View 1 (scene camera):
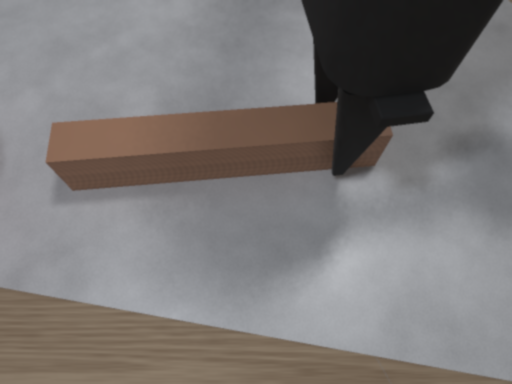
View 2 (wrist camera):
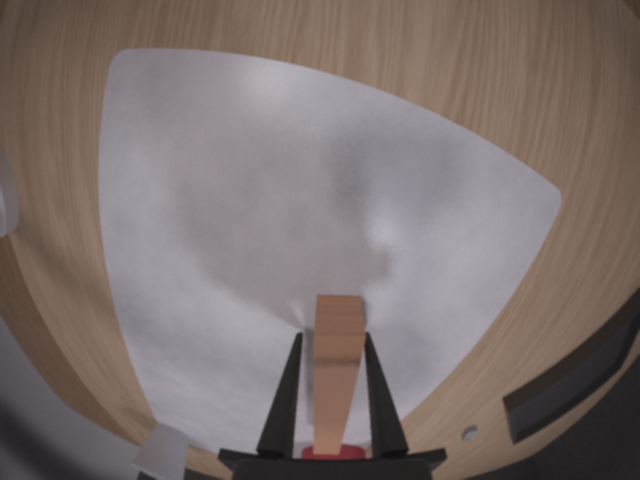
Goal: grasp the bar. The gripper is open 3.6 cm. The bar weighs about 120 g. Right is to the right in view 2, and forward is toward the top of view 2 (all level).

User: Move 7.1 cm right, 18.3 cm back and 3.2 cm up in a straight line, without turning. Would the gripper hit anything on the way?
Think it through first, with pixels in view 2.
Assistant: Path of the gripper's tip: (333, 335) to (393, 465)
Height above the table: 0.6 cm to 3.8 cm
After 2.1 cm, a finger hits the bar at (313, 392).
Answer: Yes
